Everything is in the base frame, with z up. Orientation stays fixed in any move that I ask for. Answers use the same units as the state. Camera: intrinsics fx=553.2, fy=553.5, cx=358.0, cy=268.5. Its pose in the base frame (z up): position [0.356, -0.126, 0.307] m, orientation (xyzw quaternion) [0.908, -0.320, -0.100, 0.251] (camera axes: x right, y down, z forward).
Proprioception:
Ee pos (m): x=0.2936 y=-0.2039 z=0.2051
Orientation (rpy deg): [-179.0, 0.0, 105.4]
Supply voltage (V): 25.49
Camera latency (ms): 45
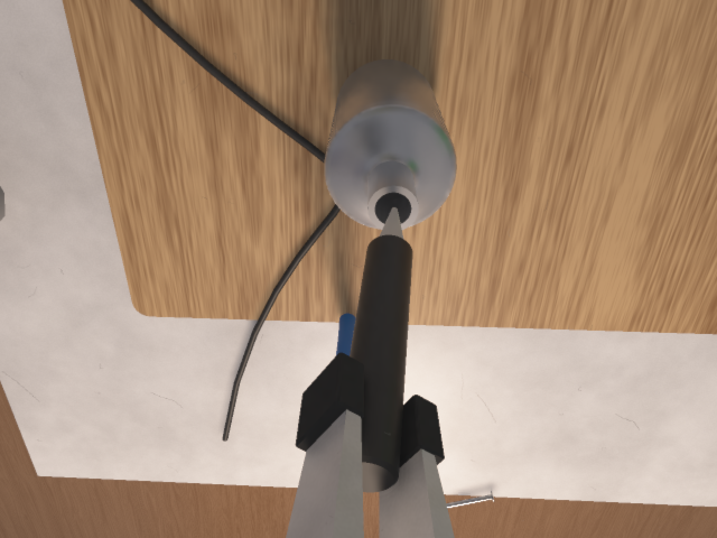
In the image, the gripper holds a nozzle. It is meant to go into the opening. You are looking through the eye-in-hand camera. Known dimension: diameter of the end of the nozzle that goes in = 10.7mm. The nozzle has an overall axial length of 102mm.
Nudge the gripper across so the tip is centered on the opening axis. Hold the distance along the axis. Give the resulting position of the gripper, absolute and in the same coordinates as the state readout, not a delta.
x=0.2932 y=-0.2036 z=0.2051
